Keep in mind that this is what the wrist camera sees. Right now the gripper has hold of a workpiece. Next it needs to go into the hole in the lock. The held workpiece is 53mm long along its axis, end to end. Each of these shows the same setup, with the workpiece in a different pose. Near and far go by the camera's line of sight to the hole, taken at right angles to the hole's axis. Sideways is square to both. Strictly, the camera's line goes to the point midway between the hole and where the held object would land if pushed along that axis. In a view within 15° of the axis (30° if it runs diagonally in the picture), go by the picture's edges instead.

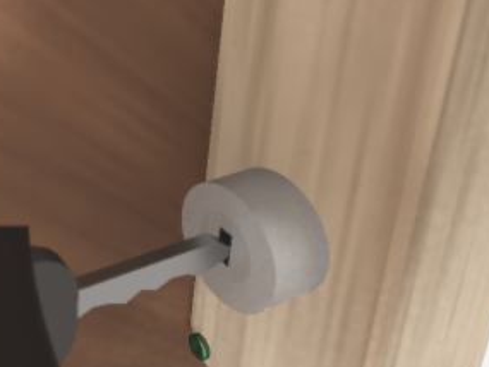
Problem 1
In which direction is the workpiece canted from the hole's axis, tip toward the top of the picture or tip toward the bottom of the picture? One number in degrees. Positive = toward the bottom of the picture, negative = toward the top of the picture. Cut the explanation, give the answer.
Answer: 0

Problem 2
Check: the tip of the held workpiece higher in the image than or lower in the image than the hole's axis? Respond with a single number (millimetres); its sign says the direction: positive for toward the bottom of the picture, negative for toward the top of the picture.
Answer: 0

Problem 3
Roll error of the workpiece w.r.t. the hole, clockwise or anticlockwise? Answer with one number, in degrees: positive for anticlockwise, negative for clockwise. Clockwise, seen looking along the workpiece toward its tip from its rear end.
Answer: 0

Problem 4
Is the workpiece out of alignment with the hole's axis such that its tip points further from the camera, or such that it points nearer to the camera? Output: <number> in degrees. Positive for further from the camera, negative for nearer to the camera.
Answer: 0

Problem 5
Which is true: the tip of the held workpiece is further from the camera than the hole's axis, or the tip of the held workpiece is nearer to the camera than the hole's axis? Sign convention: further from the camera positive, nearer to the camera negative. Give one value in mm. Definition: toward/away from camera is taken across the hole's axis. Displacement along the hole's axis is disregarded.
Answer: 0

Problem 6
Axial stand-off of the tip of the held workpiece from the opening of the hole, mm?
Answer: 0 mm

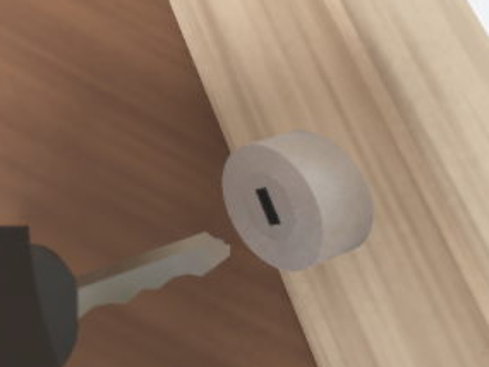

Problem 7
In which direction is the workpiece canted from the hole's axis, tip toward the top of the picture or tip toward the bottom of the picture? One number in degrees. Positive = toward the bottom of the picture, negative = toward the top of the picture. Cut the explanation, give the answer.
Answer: 0

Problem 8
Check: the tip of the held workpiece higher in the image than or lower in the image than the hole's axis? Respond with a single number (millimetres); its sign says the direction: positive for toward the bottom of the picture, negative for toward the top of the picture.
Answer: 4

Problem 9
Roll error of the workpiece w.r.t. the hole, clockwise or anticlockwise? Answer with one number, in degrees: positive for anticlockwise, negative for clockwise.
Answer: -36

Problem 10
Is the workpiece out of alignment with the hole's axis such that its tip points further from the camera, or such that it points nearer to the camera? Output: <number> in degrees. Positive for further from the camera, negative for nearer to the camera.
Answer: 0

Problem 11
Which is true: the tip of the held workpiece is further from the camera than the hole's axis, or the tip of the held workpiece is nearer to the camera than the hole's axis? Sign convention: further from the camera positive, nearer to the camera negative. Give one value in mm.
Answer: 4

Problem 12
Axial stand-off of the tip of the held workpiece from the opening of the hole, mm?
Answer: 10 mm

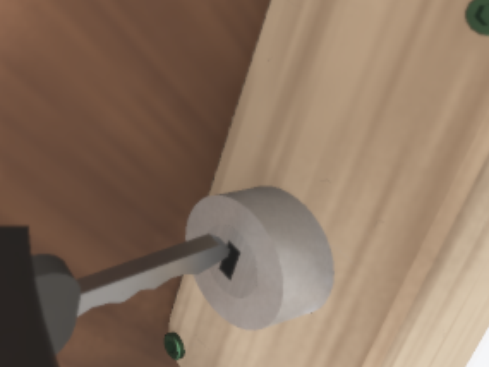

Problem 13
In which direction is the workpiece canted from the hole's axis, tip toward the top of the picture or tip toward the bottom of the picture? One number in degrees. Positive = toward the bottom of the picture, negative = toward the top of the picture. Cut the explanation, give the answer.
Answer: -4

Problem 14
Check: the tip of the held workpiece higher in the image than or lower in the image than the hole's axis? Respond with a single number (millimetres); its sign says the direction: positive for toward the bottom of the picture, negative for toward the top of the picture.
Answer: -2

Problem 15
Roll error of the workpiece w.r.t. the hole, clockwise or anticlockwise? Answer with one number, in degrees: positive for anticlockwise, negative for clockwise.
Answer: -4

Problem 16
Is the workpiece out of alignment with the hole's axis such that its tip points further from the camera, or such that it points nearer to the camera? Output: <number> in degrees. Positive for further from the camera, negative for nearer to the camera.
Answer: -5

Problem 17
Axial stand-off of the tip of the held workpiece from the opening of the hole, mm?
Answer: 1 mm

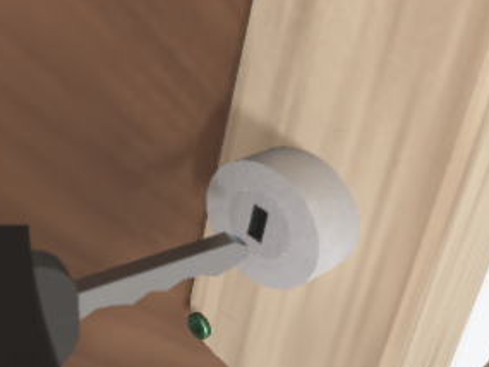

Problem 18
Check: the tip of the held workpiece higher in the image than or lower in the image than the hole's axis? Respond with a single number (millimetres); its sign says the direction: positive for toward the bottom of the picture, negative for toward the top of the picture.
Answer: 2

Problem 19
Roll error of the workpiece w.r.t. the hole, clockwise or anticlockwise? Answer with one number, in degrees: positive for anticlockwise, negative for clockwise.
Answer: 0

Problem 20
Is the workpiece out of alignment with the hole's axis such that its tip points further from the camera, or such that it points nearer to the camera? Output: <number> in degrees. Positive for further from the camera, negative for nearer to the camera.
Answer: -17

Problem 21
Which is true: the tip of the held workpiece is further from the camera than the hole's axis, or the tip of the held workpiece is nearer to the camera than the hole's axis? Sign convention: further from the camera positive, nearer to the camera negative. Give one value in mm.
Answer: -2

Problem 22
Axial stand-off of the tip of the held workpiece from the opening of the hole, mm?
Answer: 8 mm

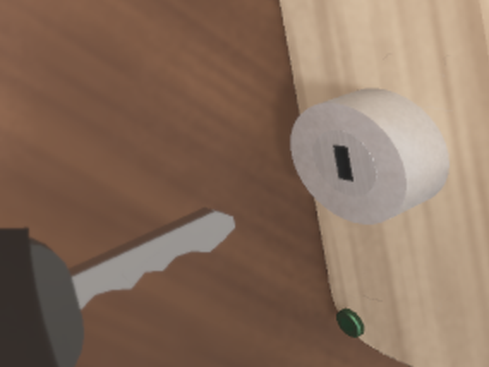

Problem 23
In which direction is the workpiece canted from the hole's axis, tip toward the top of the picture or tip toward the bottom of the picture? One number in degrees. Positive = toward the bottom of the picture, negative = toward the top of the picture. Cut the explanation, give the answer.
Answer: -2

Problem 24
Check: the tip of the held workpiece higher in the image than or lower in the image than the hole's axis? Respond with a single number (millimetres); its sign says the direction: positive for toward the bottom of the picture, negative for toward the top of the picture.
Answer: 1

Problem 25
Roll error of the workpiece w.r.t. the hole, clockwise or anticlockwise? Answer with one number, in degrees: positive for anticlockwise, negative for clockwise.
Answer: -1

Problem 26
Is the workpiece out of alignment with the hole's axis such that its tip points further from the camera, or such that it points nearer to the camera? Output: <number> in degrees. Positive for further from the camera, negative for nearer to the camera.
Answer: -7

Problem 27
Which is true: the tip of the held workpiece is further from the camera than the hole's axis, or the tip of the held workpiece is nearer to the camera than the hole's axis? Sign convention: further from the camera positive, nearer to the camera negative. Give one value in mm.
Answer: 5

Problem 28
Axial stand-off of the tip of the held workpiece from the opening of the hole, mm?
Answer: 25 mm

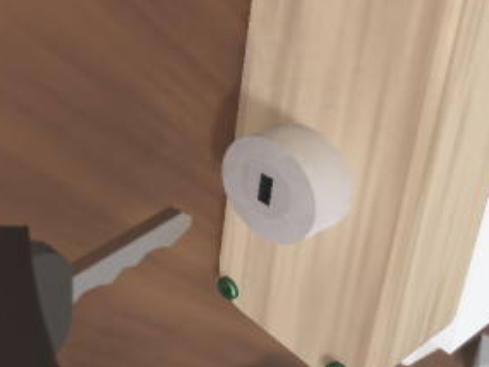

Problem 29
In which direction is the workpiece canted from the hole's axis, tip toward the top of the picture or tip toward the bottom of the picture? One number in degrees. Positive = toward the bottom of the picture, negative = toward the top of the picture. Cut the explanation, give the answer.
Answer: -6

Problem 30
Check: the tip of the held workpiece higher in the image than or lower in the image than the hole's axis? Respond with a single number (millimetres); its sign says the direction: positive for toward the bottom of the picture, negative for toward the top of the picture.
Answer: -1

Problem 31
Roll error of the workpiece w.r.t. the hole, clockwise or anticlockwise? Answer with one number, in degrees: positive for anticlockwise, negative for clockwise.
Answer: 0

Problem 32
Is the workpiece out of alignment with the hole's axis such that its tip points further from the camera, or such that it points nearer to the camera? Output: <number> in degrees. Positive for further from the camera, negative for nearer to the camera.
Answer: 4

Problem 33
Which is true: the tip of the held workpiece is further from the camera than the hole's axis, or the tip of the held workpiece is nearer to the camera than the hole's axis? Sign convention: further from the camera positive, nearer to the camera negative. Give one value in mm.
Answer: -1

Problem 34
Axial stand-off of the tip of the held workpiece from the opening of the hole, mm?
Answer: 22 mm

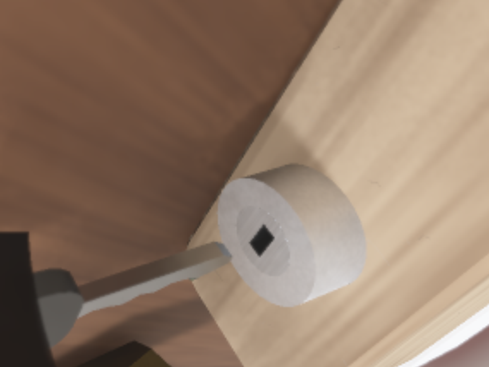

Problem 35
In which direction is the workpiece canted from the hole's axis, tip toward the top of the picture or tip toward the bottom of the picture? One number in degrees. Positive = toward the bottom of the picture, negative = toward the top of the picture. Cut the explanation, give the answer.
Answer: 0

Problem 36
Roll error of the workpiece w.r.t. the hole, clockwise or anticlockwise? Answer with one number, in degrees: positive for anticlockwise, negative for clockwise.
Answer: 0

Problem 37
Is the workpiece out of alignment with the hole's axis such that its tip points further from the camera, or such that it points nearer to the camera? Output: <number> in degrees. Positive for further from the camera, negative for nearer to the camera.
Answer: 0

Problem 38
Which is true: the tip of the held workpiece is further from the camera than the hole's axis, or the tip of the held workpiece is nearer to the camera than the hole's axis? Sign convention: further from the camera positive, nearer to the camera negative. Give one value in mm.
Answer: 0

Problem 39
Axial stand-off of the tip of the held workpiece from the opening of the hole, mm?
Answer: 8 mm

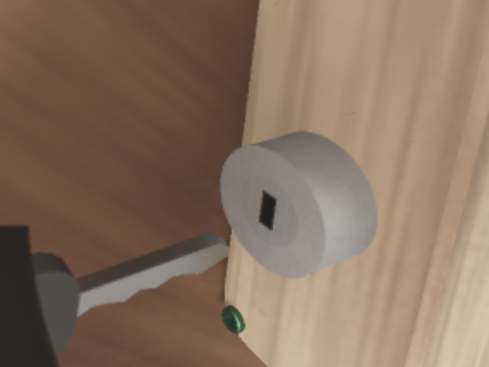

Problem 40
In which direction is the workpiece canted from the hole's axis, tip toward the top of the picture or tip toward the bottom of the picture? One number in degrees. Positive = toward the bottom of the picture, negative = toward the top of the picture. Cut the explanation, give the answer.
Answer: 0

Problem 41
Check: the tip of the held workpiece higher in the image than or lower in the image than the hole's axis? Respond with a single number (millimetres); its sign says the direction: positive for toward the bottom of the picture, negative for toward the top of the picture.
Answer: 3

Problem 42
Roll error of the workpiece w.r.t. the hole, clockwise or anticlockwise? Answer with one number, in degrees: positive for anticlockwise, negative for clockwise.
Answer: -9

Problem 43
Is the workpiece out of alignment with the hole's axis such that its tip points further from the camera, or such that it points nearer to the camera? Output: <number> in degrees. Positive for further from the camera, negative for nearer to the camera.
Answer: 0

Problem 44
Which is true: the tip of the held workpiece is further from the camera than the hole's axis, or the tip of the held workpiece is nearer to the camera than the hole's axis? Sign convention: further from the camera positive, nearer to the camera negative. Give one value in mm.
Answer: 7

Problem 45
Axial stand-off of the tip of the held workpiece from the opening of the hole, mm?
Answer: 6 mm
